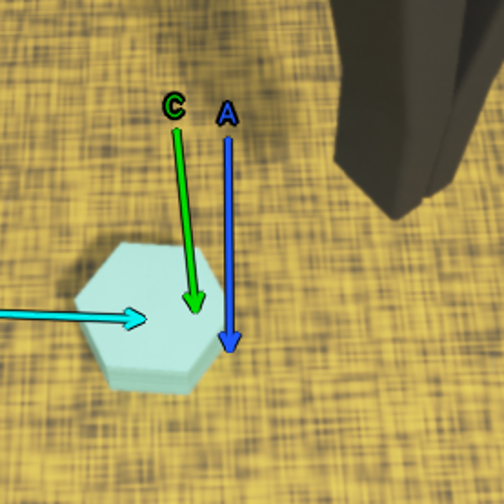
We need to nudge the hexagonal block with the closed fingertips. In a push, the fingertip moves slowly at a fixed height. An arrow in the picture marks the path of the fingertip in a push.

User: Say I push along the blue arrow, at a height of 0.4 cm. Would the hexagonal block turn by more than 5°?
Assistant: Yes.
